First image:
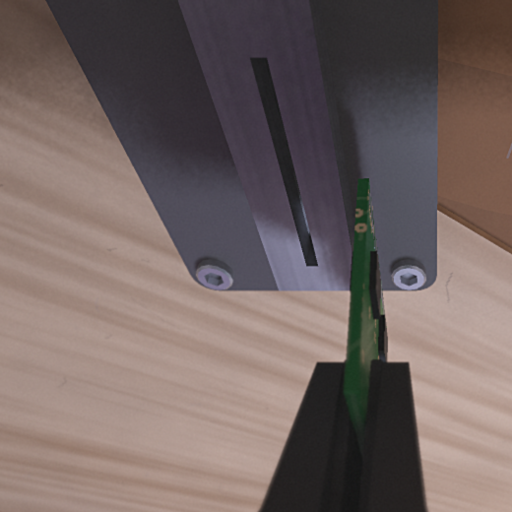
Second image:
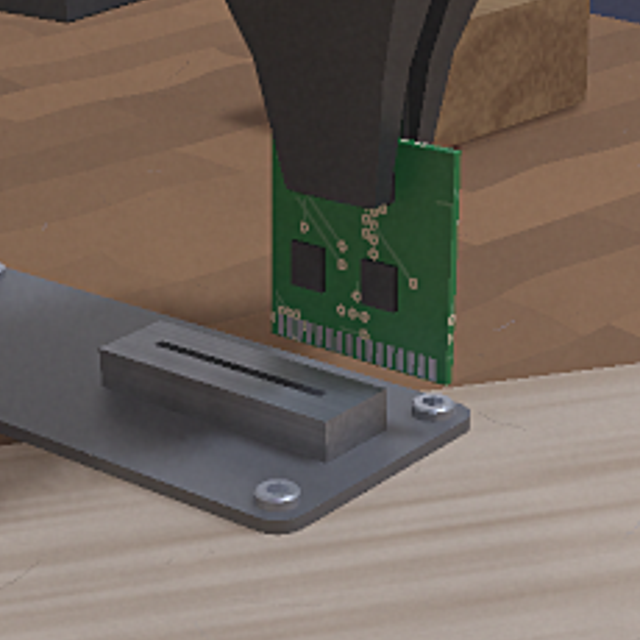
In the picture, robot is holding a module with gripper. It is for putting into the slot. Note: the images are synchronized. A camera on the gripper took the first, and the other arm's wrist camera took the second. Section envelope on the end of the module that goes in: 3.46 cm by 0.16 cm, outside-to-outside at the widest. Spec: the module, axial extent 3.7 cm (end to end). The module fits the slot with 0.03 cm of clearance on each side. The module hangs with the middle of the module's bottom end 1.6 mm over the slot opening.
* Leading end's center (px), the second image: (358, 358)
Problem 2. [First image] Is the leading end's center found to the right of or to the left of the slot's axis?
Right
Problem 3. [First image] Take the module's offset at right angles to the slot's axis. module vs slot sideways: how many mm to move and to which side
15 mm, left
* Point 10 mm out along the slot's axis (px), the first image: (279, 226)
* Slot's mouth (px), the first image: (290, 180)
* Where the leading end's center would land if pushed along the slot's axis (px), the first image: (375, 257)
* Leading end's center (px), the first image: (374, 264)
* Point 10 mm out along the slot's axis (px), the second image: (235, 309)
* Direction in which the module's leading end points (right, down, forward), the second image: [0.04, 0.91, 0.42]
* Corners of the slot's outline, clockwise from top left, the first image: (249, 57), (266, 57), (318, 266), (306, 266)
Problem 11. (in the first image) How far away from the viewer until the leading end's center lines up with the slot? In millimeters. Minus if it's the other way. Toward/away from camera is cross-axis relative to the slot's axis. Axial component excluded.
-12
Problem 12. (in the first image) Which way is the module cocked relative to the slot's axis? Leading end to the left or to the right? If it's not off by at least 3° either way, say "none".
none
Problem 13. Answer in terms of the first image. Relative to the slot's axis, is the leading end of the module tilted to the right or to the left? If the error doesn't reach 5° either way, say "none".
none
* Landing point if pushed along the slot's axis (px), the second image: (358, 367)
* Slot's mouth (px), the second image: (237, 367)
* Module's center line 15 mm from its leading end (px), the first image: (372, 333)
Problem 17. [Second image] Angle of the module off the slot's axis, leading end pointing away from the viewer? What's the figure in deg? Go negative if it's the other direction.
-1
